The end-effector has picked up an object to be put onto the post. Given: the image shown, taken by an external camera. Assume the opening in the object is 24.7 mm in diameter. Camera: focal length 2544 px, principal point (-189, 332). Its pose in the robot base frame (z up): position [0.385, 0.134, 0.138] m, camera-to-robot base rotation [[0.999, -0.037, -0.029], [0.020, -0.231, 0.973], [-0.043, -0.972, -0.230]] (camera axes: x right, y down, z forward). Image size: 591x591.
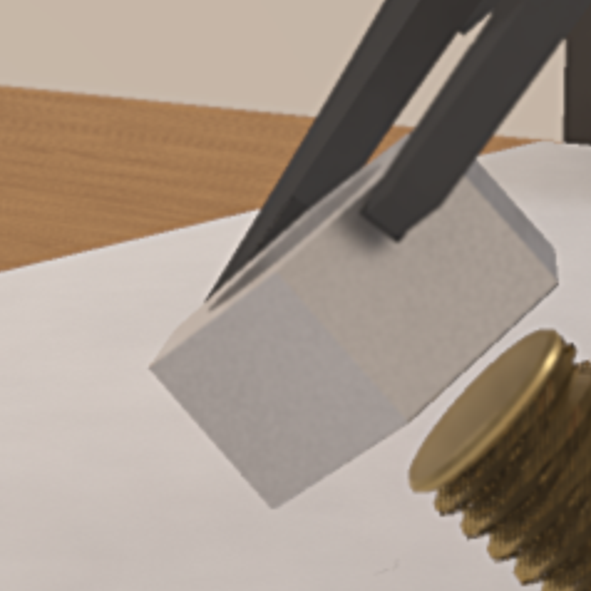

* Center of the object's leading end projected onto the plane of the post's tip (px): (462, 417)
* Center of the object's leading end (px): (417, 379)
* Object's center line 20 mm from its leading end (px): (296, 241)
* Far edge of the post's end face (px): (461, 392)
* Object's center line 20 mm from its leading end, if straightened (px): (278, 260)
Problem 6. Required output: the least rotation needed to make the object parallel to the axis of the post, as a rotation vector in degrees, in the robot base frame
[1, -8, 3]
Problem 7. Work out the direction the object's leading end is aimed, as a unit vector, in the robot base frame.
[0.63, -0.19, -0.75]
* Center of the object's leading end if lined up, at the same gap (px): (431, 366)
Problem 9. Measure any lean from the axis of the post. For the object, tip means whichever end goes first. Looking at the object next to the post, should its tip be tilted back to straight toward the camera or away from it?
Its tip should be tilted back away from the camera.
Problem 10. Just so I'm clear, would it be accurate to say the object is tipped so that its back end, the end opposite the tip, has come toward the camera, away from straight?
No
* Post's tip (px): (477, 405)
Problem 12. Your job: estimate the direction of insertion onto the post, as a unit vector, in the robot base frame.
[0.73, -0.15, -0.66]
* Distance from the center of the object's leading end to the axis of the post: 2.5 mm
